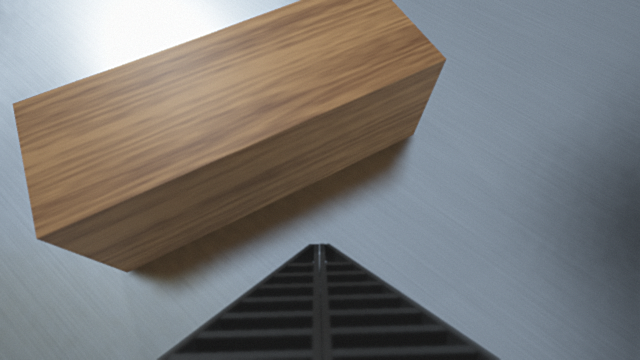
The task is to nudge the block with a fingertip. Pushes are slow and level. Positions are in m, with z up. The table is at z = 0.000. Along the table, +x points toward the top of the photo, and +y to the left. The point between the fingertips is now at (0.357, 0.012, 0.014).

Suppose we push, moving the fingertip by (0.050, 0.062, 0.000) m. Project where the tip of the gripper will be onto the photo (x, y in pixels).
(167, 130)

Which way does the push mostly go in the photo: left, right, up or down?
left

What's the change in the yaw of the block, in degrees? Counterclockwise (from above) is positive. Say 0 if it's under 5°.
-35

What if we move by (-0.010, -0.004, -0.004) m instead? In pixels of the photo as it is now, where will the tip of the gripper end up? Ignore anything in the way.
(331, 283)

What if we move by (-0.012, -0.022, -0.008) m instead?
(383, 291)

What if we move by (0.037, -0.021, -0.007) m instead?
(372, 165)

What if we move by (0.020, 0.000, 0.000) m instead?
(319, 198)

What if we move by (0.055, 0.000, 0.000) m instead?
(319, 119)

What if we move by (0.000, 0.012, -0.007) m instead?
(285, 257)

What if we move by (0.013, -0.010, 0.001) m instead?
(347, 215)

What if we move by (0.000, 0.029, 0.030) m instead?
(210, 225)
